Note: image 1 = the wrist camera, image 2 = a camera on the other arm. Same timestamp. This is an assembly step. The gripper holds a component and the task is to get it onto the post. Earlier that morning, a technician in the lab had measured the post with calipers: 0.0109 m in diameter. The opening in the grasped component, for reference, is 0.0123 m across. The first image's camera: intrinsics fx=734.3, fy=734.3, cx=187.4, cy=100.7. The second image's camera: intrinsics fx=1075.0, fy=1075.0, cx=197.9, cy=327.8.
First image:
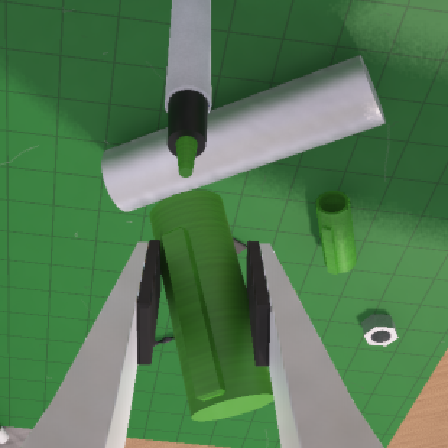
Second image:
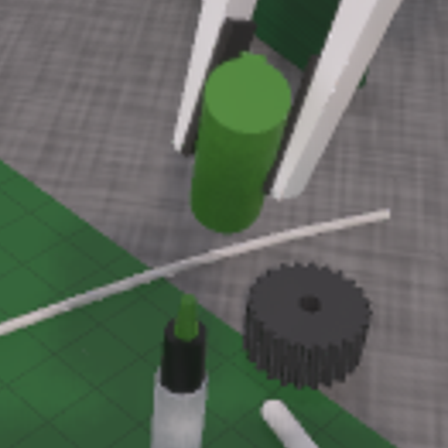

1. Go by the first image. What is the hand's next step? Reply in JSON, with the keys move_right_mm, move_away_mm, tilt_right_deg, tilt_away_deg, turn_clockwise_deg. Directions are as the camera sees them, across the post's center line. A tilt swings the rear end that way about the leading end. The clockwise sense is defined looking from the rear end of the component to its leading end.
{"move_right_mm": -0.3, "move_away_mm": 10.2, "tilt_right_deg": -14, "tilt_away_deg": -18, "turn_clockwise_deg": 0}
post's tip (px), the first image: (185,172)
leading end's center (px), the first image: (185,207)
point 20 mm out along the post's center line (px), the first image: (183,235)
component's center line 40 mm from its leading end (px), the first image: (233,407)
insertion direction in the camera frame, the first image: [0.02, -0.61, 0.79]
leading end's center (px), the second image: (225,201)
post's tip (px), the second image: (189,298)
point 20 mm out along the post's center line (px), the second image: (195,230)
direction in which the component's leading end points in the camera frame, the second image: [-0.07, 0.36, 0.93]
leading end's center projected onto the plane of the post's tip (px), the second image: (217,275)
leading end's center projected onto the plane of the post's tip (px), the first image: (187,140)
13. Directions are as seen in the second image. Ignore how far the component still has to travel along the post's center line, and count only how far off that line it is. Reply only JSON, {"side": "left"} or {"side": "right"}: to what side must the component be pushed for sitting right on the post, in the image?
{"side": "left"}
